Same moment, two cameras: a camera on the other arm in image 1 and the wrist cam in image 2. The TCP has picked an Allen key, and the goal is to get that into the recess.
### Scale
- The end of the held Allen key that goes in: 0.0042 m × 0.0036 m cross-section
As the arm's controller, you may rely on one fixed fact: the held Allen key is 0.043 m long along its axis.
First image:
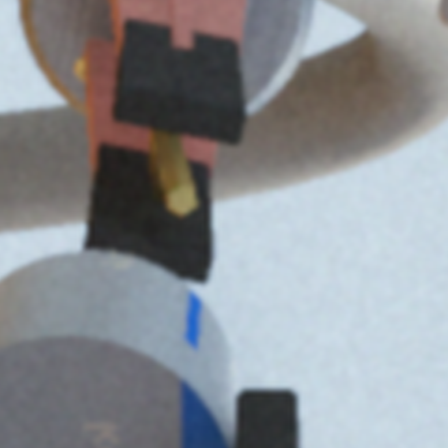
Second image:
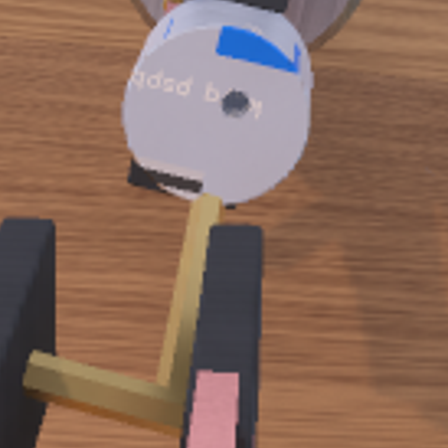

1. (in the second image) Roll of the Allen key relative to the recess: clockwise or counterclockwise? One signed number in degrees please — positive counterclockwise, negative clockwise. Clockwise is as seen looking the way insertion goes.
-3
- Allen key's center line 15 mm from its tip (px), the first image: x=172, y=163
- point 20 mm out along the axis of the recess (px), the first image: x=131, y=290
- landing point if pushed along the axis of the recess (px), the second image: x=235, y=78
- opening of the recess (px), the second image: x=235, y=104
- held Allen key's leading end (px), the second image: x=208, y=206
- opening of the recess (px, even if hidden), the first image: x=118, y=364
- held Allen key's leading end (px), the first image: x=181, y=200
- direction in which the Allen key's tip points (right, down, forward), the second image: [0.04, -0.31, 0.95]
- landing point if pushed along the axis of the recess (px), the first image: x=159, y=374
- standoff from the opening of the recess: 54 mm
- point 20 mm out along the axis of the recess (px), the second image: x=227, y=146

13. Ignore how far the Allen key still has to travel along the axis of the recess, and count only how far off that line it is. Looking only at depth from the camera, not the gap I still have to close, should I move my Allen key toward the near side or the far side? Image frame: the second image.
Toward the far side.

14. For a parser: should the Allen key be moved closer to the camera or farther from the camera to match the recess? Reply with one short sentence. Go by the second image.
It should be moved farther from the camera.

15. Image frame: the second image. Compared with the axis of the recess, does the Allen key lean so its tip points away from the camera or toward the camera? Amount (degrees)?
toward, 7°

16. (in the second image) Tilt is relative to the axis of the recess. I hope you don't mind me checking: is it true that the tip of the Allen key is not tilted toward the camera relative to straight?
No

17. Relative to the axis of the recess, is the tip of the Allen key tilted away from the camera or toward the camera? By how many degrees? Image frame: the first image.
0°
